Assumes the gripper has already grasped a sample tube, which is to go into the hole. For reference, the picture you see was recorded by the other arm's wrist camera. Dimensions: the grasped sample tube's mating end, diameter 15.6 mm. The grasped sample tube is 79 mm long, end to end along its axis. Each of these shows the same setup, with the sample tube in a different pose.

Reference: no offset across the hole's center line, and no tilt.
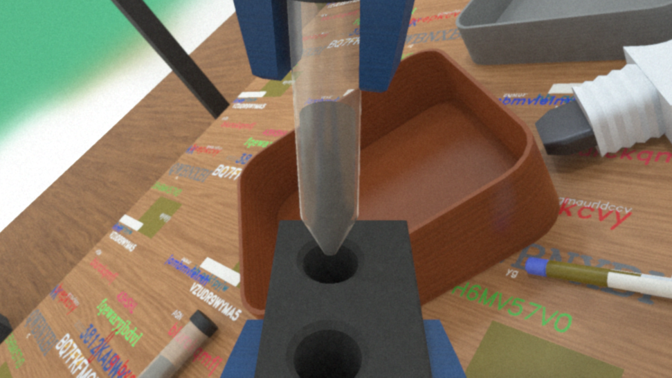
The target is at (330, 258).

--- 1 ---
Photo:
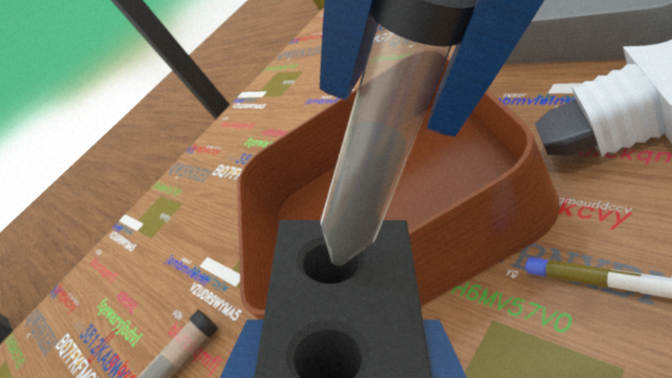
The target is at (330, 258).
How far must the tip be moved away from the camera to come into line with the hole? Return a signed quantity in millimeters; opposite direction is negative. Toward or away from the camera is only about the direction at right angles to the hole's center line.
1.4
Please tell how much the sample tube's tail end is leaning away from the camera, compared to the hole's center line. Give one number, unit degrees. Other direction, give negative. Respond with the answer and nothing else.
-5
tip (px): (337, 260)
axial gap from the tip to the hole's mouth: 0.6 mm

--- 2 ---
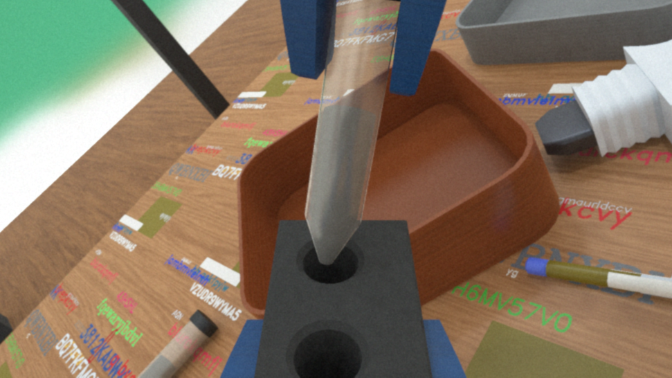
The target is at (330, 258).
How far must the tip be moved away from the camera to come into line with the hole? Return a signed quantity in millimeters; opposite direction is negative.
1.6
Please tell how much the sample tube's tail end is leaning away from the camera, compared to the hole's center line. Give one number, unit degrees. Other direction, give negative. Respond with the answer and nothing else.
13
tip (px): (325, 261)
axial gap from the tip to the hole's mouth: 0.7 mm

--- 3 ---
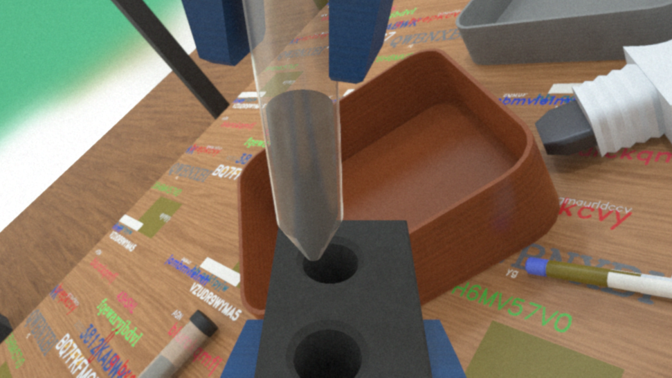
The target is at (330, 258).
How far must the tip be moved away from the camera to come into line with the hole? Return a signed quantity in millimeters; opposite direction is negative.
12.1
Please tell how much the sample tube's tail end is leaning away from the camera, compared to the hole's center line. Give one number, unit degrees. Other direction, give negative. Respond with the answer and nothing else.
-5
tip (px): (313, 254)
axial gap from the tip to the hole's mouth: 13.4 mm

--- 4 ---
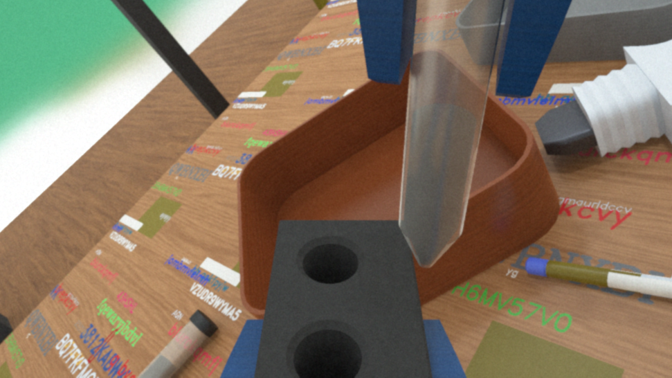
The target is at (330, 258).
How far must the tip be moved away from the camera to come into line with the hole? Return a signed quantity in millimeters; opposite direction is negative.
7.5
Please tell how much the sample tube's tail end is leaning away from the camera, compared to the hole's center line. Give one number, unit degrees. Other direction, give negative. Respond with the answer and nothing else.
-3
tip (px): (425, 262)
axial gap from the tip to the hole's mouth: 8.3 mm
